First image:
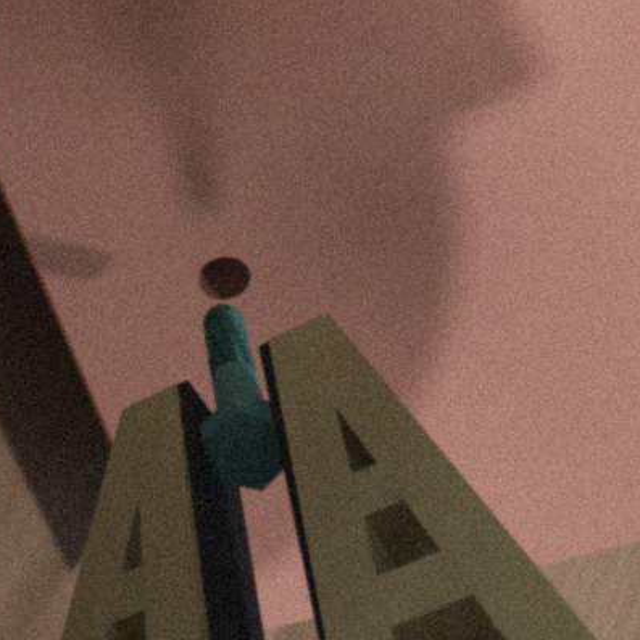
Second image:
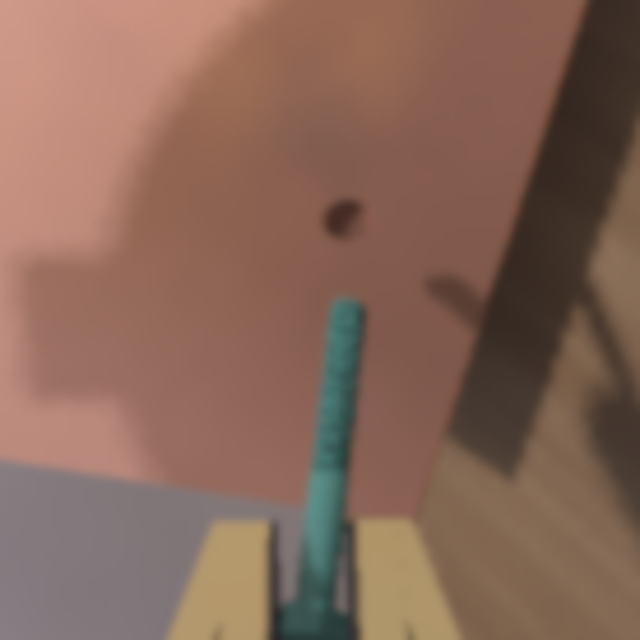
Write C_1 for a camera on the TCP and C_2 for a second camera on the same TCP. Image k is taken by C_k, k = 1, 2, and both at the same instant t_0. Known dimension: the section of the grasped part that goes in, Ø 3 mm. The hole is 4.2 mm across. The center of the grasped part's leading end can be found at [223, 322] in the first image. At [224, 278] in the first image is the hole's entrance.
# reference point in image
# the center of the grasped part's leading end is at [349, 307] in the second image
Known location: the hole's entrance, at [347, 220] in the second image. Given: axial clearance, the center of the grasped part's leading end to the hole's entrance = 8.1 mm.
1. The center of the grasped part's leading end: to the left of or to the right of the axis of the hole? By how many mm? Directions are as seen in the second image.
0.1 mm left
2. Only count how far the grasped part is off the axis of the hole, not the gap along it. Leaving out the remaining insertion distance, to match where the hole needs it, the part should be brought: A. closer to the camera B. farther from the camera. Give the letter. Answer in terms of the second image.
A
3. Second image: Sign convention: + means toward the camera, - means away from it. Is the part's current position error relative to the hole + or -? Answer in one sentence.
The error is -.
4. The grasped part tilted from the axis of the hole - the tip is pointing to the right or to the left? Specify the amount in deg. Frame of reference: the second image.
8° right
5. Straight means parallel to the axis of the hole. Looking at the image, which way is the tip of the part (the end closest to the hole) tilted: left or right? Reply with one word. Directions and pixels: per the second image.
right
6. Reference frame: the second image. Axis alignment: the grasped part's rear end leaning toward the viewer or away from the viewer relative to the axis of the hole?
Away
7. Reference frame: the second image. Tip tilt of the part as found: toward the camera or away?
As found, the tip is tilted 20° toward the camera.
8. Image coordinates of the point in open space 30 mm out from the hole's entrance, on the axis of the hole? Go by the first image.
[277, 563]
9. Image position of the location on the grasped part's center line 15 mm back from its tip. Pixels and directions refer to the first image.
[236, 389]
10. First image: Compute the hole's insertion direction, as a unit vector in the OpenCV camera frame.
[-0.02, -0.57, 0.82]
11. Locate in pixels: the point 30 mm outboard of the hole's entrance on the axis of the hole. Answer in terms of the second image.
[360, 509]
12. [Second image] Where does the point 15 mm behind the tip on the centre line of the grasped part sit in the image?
[327, 497]
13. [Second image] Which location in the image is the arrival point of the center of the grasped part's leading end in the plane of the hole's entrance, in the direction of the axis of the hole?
[346, 241]
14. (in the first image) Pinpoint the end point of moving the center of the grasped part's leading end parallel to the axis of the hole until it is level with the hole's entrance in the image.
[211, 259]
